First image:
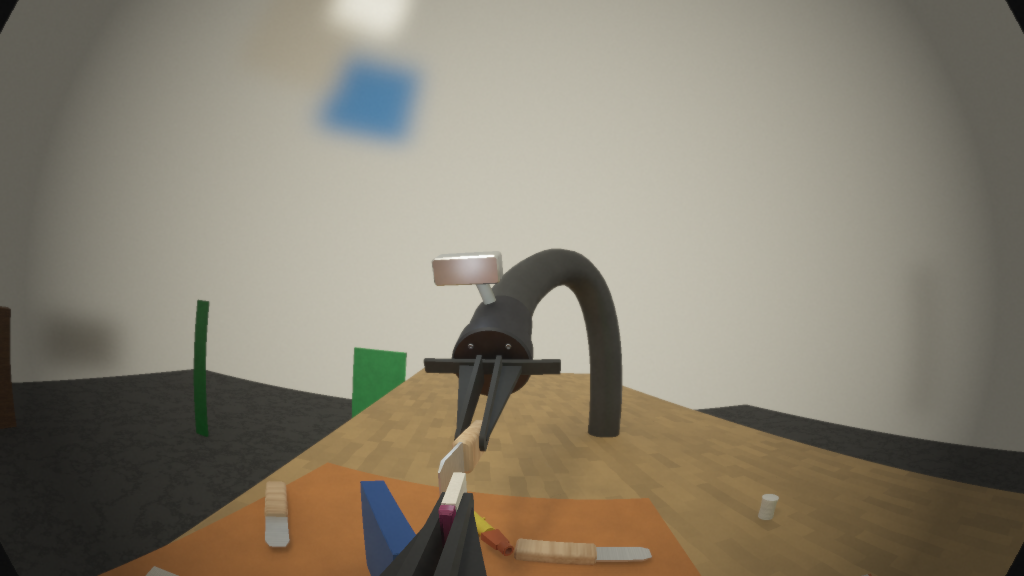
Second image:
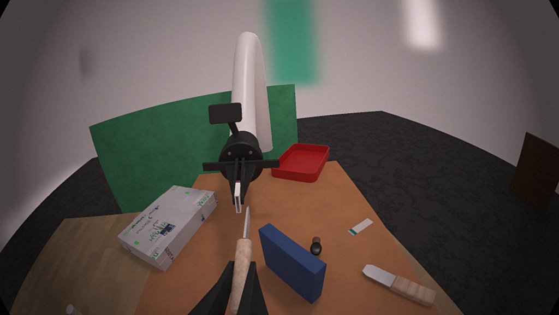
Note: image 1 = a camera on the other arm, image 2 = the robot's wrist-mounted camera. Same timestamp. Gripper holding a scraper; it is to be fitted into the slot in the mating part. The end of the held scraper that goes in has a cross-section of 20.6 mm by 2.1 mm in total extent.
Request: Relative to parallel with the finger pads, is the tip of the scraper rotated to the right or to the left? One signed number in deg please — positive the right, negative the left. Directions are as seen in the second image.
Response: 0
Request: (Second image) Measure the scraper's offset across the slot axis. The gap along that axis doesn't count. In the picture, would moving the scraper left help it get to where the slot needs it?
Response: Yes
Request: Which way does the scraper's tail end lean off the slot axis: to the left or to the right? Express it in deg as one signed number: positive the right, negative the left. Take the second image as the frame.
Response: -5
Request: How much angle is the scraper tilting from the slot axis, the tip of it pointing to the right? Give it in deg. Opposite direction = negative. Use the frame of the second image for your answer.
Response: 5
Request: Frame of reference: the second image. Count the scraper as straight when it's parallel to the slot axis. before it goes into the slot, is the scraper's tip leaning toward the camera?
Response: yes
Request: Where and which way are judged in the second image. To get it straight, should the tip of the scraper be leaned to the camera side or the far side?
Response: Lean it 5° to the far side.
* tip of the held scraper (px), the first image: [439, 485]
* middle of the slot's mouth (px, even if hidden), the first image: [461, 495]
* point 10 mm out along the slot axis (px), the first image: [464, 486]
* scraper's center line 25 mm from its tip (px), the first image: [452, 469]
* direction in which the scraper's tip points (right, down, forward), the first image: [-0.09, -0.17, -0.98]
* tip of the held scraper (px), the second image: [248, 210]
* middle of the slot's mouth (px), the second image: [237, 204]
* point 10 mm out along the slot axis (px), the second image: [237, 210]
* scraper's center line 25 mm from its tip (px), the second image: [247, 227]
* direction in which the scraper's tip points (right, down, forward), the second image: [-0.06, -0.44, 0.90]
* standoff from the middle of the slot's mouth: 11.2 mm
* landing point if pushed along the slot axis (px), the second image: [248, 204]
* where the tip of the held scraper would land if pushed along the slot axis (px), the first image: [435, 495]
